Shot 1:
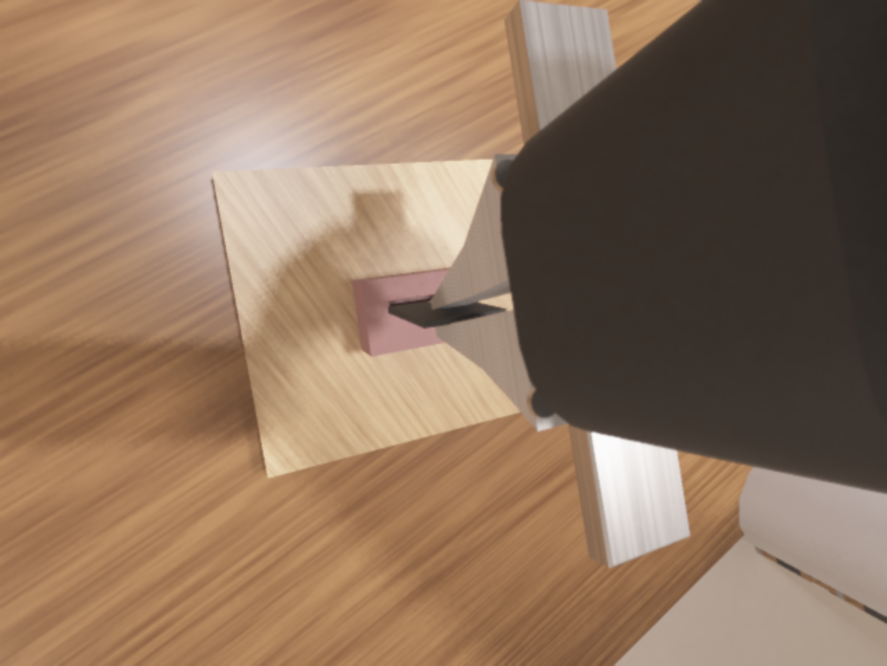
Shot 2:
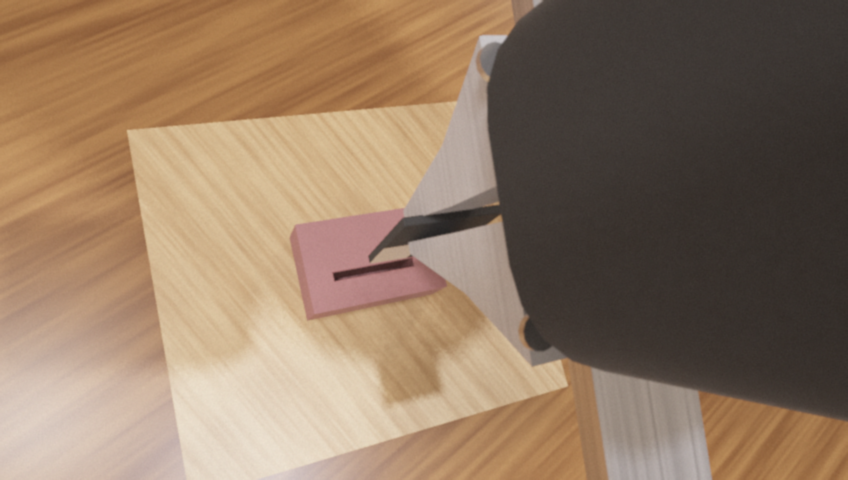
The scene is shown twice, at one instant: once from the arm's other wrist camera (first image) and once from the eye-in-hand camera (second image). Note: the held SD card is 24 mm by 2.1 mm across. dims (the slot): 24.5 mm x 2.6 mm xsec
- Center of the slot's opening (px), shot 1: (422, 299)
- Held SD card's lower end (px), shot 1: (423, 305)
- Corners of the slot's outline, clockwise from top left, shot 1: (388, 301), (453, 291), (454, 298), (389, 308)
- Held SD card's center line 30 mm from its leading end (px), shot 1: (463, 317)
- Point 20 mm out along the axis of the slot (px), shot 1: (444, 304)
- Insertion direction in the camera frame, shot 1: [-0.39, -0.13, 0.91]
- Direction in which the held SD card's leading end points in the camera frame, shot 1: [-0.39, -0.16, 0.91]
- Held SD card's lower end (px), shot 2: (411, 253)
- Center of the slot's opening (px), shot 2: (374, 269)
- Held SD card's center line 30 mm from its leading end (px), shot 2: (451, 217)
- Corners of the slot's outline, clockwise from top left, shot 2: (332, 272), (412, 257), (414, 266), (334, 281)
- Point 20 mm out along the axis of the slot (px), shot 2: (393, 253)
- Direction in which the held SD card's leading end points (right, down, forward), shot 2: [-0.31, 0.27, 0.91]
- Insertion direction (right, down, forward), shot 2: [-0.31, 0.24, 0.92]
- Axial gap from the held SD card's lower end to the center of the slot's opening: 0.0171 m
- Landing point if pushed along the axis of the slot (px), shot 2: (393, 266)
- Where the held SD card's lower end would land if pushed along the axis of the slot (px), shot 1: (406, 301)
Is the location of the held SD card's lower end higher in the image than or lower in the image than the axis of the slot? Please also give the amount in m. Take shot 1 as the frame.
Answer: Lower, 0.0016 m
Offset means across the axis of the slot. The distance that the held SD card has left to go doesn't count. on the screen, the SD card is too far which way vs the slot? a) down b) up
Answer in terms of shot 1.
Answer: a
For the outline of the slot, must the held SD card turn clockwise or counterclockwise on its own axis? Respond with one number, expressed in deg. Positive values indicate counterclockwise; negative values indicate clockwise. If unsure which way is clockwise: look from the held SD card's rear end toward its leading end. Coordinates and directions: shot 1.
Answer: +1
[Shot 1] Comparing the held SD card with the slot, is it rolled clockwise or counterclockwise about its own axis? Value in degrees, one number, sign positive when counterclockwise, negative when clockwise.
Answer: -1
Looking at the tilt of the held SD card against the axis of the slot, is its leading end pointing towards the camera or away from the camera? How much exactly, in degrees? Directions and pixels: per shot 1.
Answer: 0°
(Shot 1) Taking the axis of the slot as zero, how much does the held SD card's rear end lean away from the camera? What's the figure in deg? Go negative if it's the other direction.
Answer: 0
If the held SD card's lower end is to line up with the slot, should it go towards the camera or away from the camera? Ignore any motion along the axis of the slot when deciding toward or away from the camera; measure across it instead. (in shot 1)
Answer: Away
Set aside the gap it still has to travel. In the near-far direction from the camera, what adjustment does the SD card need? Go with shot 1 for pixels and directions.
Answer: Move it farther from the camera.
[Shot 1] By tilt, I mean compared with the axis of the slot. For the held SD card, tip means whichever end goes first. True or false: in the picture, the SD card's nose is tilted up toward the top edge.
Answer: True
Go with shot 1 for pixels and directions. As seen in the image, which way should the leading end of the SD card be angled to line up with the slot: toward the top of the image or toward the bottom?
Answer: bottom
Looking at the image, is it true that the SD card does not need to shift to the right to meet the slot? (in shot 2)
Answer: Yes
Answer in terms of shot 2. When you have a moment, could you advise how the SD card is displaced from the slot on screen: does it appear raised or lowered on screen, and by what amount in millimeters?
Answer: Raised, 1.2 mm
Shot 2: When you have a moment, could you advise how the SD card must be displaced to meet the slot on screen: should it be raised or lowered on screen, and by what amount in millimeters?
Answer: Lowered, 1.2 mm
